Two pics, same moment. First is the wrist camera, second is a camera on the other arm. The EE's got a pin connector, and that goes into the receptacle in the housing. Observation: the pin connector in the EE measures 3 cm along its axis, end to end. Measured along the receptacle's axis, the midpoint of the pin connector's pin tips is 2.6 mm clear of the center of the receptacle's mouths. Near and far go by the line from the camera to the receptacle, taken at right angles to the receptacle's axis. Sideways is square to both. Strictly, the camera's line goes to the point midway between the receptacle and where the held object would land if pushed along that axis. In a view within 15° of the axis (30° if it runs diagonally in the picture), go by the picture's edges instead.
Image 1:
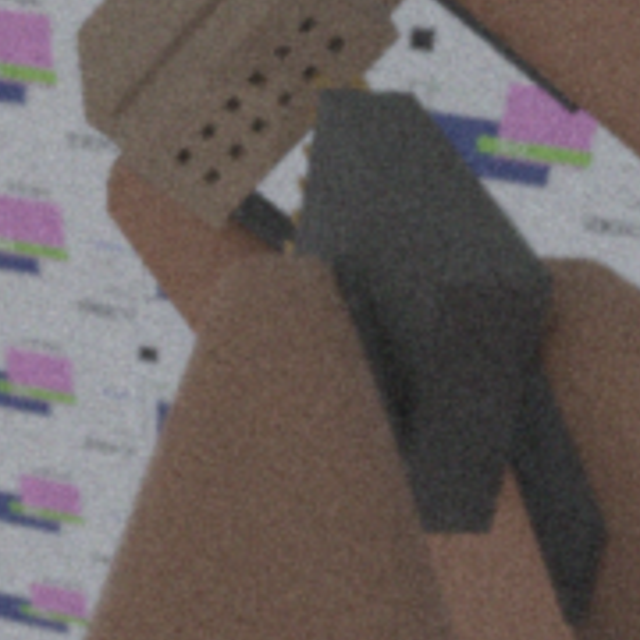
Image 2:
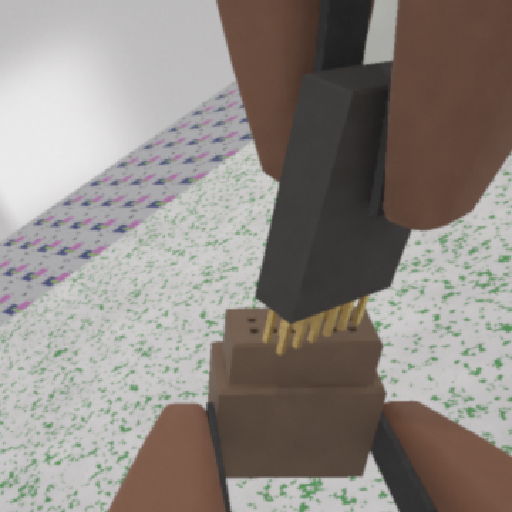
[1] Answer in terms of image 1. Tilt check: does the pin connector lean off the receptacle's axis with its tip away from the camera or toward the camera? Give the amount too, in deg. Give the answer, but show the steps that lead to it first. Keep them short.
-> If it were straight, the pin connector would be seen about 31° from end-on
It's seen about 30° from end-on
Its tail end leans 31 - 30 = 1° toward the camera, so its tip points away from the camera
Answer: Away, 1 degree
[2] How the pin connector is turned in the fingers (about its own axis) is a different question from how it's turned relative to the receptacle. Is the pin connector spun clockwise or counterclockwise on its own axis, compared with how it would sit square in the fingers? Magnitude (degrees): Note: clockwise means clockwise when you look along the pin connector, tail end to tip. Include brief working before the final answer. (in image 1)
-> Across its tip, its midline runs from (299,164) to (346,165)
Square in the fingers, that would run from (299,165) to (346,163)
So it's rolled about 5° clockwise
Answer: Clockwise, 5 degrees
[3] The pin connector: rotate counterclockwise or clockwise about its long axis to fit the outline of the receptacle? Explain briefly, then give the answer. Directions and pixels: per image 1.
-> Across its tip, its midline runs from (299,164) to (346,165)
Matched to the receptacle, that would run from (305,152) to (340,177)
So it's rolled about 33° counterclockwise
Answer: Clockwise
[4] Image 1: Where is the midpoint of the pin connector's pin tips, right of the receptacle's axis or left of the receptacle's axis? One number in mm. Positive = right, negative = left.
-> 2.7
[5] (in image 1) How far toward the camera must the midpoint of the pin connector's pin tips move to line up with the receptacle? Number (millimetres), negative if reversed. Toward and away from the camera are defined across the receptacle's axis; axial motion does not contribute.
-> 4.8
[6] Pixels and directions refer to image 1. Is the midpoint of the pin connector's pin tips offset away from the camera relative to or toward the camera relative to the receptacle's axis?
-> Away
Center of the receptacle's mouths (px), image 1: (259,103)
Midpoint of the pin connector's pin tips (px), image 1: (323,164)
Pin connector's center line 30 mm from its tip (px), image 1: (467,412)
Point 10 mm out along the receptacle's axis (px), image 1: (281,173)
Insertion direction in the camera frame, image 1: [-0.05, -0.50, 0.86]
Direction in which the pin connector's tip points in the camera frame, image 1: [-0.12, -0.45, 0.88]
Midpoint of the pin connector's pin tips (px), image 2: (311,332)
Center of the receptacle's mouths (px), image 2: (301,324)
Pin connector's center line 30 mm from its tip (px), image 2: (389,73)
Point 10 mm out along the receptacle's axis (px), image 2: (313,256)
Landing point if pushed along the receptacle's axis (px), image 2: (308,348)
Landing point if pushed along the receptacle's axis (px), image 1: (316,147)
